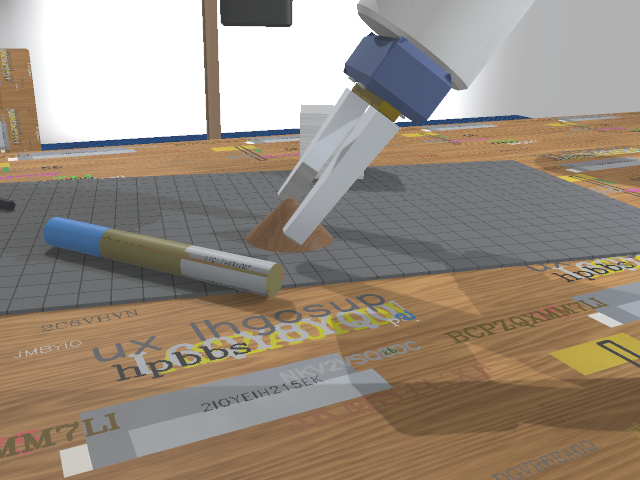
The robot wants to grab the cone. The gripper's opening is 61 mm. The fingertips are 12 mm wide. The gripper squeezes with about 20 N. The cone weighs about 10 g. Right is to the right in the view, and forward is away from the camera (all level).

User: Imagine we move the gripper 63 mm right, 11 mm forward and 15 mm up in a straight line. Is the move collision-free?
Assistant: Yes.
